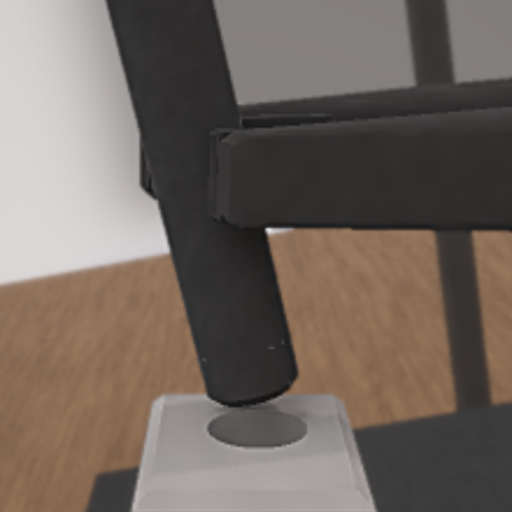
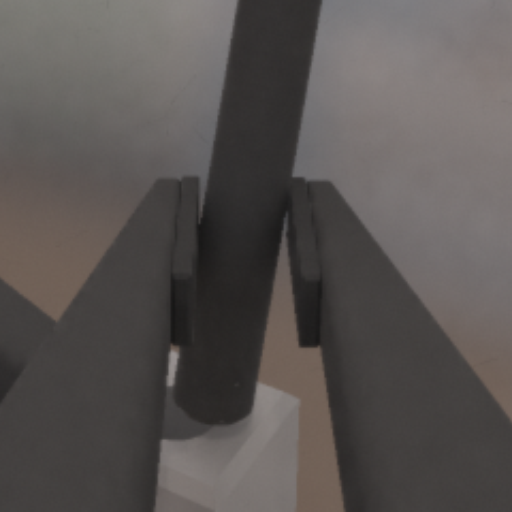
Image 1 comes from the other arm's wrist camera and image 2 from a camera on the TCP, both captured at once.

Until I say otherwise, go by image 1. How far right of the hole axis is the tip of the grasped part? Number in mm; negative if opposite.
0
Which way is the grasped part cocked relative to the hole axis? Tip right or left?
Right
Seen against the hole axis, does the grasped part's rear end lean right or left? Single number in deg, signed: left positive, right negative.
+13.5
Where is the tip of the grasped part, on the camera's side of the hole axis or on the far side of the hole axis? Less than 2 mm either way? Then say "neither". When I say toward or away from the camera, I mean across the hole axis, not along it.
Far side
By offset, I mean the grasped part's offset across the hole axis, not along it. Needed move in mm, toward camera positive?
5 mm
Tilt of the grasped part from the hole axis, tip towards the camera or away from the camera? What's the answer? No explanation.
Towards
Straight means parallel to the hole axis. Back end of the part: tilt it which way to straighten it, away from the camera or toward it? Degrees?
Toward the camera, 2.2°
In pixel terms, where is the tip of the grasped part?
(255, 392)
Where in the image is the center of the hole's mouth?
(257, 428)
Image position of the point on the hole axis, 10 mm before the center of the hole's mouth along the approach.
(258, 345)
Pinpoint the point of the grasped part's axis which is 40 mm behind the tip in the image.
(172, 52)
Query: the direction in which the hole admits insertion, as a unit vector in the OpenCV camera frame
[0.00, 0.95, 0.32]
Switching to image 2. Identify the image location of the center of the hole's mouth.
(178, 411)
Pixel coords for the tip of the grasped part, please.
(210, 408)
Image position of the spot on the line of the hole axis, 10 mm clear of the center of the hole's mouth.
(178, 348)
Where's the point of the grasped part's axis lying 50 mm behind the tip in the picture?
(271, 51)
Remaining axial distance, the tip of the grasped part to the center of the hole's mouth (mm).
2 mm
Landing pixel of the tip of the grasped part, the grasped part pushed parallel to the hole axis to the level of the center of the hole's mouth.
(210, 423)
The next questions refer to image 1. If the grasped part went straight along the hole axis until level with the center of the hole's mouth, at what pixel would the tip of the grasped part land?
(254, 411)
